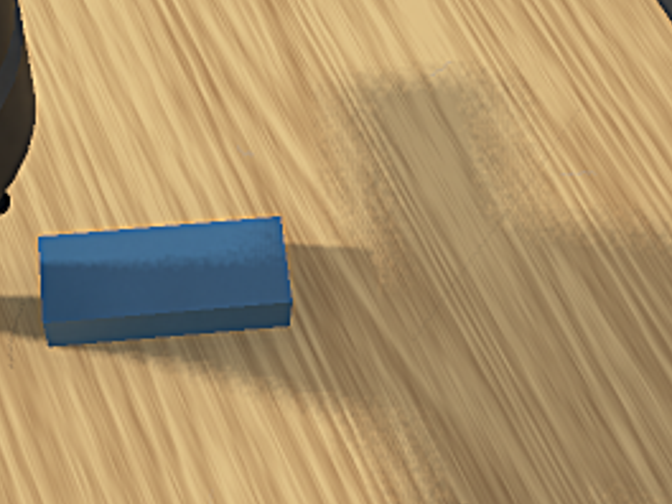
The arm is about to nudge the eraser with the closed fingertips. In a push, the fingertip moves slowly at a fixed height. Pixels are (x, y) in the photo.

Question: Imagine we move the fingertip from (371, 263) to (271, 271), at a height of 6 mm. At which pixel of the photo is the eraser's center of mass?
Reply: (164, 281)

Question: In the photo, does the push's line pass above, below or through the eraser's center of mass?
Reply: Through it

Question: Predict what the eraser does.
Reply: It slides along with almost no turn.
